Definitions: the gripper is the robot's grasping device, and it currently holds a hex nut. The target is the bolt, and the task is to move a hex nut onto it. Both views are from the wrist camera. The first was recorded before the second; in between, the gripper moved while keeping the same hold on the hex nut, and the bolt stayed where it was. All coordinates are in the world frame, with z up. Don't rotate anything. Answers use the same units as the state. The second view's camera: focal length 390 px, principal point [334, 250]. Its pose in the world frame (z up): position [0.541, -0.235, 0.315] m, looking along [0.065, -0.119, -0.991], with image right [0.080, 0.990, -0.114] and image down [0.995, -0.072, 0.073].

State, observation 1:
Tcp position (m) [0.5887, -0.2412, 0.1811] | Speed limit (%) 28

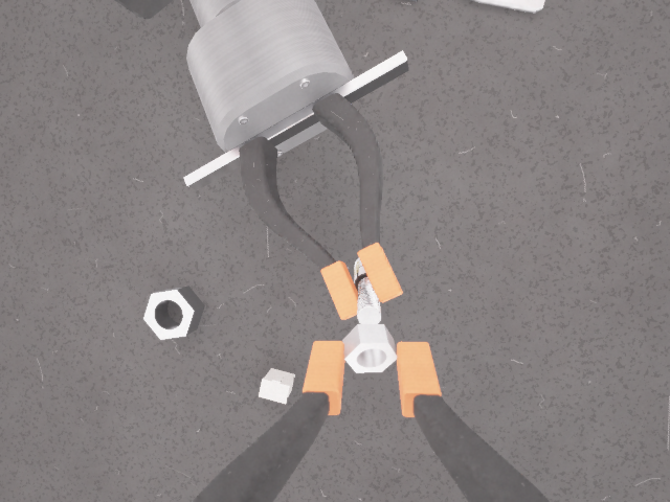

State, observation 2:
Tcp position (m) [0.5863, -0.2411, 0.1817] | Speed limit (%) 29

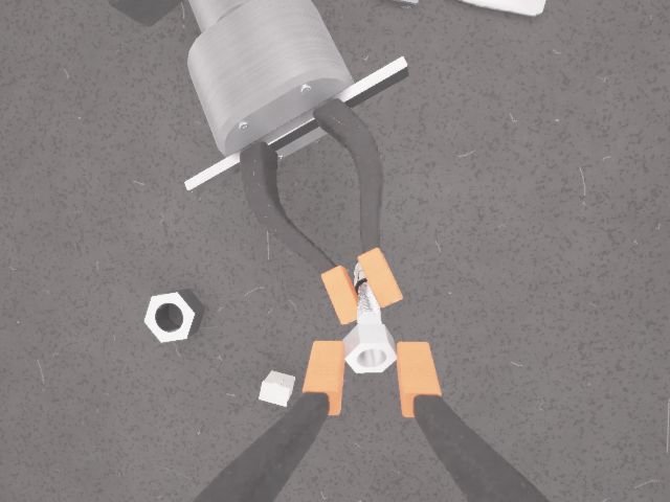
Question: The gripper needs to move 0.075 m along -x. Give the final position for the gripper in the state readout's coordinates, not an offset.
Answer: [0.5113, -0.2411, 0.1817]
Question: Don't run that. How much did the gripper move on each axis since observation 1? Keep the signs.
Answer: [-0.0024, 0.0001, 0.0006]
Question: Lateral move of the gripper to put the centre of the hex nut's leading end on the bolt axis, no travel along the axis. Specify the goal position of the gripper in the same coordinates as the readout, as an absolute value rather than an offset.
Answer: [0.5908, -0.2406, 0.1806]
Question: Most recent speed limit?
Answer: 29%
